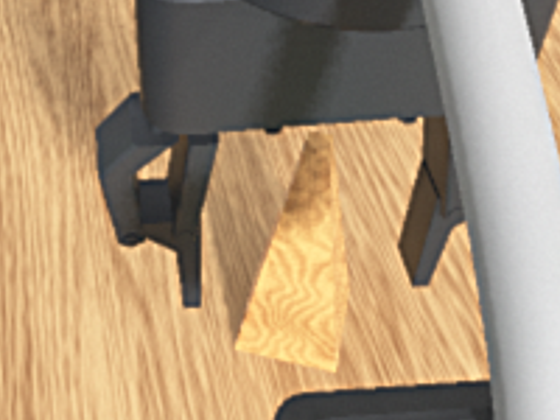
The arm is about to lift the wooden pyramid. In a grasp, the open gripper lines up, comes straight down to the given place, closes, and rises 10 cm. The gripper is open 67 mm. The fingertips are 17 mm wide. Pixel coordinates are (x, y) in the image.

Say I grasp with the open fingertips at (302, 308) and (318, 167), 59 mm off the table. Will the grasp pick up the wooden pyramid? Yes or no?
Yes
